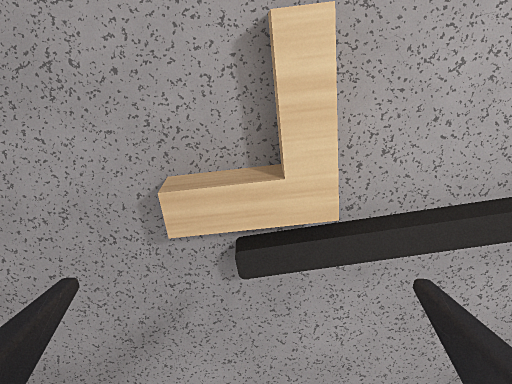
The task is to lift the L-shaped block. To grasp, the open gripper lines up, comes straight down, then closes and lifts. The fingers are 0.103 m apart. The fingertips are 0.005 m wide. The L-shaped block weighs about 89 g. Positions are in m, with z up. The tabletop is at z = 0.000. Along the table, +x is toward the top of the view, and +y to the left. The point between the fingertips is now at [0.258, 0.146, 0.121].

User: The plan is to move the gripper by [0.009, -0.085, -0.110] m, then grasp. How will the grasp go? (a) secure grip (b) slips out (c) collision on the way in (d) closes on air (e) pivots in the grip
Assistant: c
